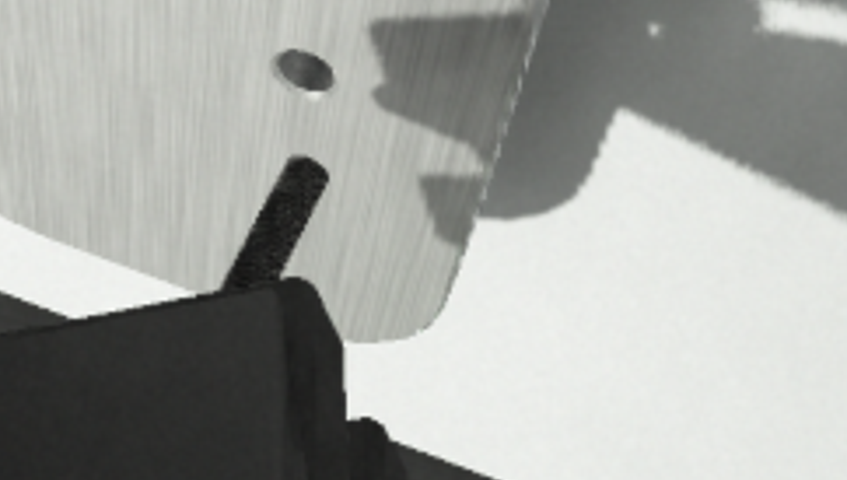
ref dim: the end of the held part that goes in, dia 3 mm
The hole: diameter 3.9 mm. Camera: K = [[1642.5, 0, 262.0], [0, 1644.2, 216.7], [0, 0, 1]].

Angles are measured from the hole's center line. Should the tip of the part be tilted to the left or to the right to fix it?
The tip should be tilted to the left.
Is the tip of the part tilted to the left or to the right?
The tip is tilted to the right.
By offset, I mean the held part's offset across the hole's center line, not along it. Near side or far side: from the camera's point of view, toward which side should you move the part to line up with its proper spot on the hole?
Far side
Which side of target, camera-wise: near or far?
Near.
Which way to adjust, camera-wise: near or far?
Far.
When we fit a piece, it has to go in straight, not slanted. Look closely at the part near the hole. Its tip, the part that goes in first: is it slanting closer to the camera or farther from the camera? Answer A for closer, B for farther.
A
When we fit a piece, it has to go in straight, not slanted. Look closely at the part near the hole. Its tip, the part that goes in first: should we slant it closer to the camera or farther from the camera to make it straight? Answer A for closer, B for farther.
B
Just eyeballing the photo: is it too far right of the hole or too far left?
It's too far right.
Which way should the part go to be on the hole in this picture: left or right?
left
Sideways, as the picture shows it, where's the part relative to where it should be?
Too far right
